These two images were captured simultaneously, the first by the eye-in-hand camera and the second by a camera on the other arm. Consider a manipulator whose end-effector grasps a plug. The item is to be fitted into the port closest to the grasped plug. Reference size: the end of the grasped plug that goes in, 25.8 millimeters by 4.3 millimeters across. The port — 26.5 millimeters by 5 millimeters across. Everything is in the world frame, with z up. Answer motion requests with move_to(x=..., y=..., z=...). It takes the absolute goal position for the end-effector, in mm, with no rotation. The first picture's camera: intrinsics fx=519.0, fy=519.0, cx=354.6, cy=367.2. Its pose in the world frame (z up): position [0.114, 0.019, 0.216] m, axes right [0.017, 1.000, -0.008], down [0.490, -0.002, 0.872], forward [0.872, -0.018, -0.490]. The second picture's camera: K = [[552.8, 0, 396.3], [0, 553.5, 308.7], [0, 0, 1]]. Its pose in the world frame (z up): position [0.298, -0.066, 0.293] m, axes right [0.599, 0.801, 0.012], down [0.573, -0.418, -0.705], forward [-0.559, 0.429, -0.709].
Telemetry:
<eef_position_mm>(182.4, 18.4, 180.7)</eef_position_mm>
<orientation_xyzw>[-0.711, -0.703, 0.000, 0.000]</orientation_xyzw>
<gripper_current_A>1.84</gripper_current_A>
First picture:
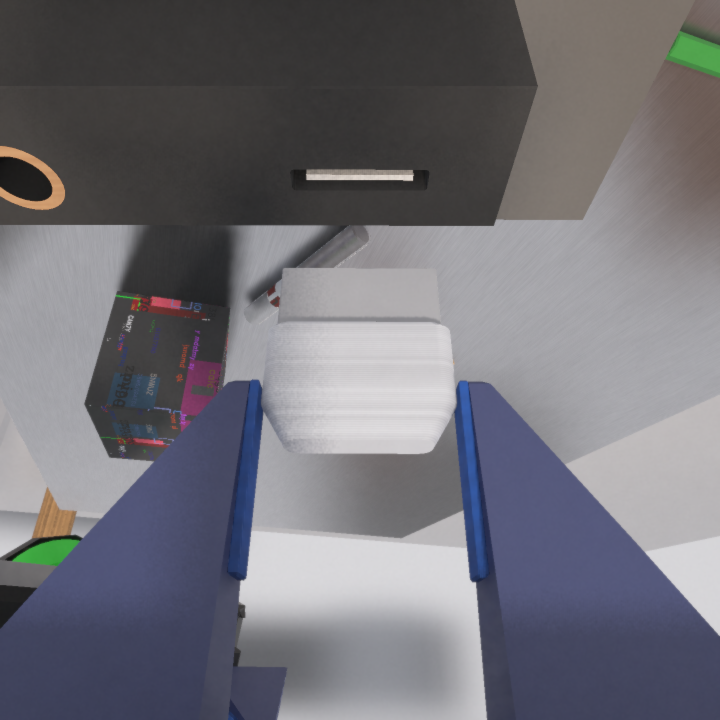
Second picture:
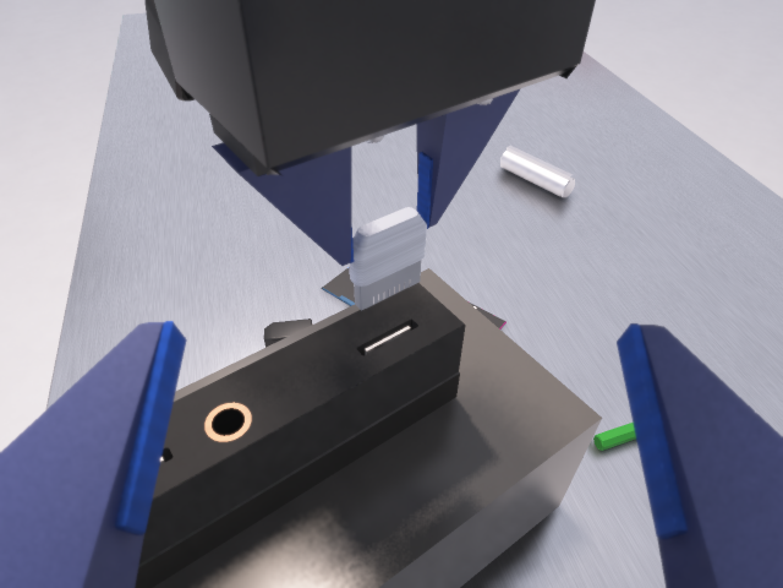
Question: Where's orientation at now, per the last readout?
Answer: [-0.711, -0.703, 0.000, 0.000]
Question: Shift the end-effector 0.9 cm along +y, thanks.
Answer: move_to(x=182.4, y=27.4, z=180.7)
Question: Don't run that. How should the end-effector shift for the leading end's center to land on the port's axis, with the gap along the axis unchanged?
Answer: move_to(x=182.4, y=18.4, z=180.7)
